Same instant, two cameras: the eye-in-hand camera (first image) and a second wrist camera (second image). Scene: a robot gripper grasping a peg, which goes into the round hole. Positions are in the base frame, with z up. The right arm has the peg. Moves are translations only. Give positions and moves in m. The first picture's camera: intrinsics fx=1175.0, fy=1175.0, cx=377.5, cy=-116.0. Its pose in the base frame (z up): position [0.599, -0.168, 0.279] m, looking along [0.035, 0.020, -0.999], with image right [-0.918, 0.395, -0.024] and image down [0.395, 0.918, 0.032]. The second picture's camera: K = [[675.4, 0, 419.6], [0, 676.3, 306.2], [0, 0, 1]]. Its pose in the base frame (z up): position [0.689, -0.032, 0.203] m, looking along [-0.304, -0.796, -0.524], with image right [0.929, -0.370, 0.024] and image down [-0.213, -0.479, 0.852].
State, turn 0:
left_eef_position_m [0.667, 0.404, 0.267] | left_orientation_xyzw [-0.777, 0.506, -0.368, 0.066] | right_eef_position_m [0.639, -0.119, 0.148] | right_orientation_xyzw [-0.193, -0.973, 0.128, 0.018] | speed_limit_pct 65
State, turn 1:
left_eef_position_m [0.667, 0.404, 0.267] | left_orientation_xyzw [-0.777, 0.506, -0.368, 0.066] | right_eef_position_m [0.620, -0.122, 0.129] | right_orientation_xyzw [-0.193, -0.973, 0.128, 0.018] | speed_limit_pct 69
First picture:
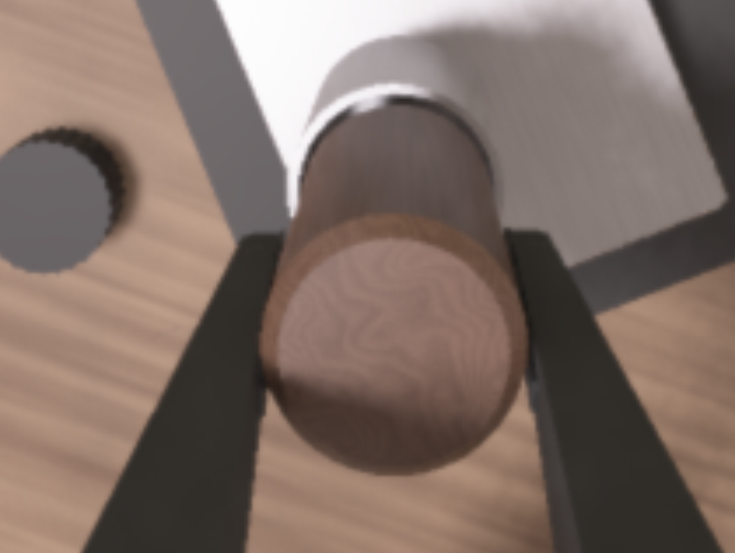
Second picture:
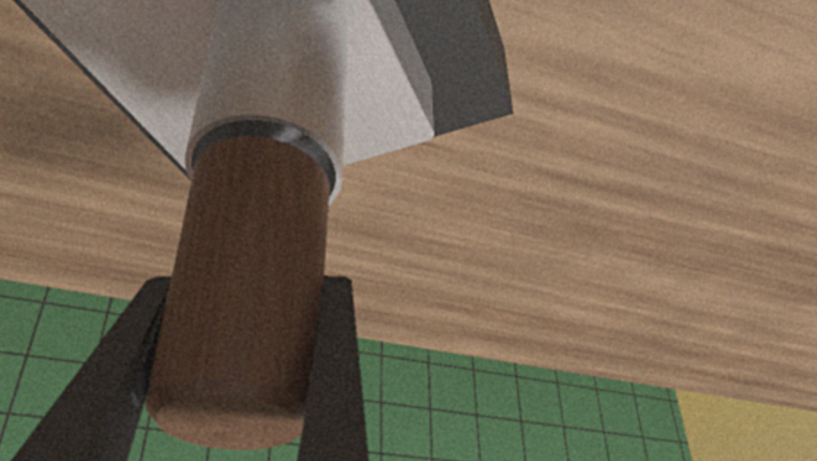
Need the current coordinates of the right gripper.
[0.620, -0.122, 0.129]
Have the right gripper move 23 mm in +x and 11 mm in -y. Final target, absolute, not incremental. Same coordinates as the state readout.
[0.643, -0.133, 0.129]
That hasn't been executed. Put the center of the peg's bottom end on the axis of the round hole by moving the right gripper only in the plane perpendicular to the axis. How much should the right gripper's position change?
[0.000, 0.000, 0.000]
